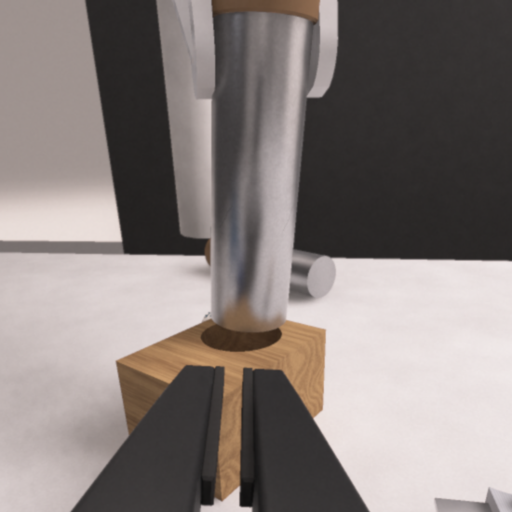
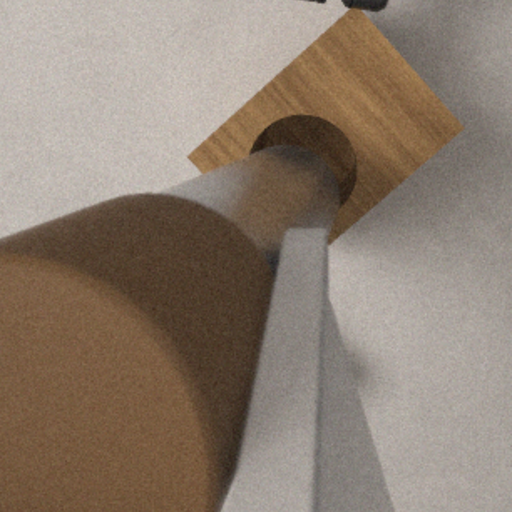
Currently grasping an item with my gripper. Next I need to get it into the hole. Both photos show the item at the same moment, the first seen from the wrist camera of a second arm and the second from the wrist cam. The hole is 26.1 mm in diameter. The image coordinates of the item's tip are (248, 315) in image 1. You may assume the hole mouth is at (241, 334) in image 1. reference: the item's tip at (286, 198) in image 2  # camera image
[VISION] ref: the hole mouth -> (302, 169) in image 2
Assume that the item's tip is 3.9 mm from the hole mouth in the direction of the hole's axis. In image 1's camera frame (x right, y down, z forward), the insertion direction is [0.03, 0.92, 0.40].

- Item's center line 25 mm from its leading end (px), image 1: (252, 240)
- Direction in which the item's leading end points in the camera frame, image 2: [0.07, -0.06, 1.00]

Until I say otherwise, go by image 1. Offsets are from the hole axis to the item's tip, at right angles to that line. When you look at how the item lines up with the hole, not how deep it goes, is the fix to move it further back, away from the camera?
No

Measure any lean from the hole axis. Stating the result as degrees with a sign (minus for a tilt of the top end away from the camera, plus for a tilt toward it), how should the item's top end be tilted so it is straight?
-4°

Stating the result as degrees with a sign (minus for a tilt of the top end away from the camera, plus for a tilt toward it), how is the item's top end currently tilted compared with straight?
+4°
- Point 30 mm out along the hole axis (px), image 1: (236, 240)
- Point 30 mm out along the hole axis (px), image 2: (290, 199)
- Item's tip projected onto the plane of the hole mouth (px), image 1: (249, 326)

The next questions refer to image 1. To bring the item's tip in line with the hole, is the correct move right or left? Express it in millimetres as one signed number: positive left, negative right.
2.7

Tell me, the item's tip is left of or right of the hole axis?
Right

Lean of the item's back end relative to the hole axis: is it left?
No

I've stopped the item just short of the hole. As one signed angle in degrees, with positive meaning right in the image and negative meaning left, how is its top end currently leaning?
5°
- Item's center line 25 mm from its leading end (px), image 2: (263, 219)
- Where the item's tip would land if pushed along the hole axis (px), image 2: (287, 194)
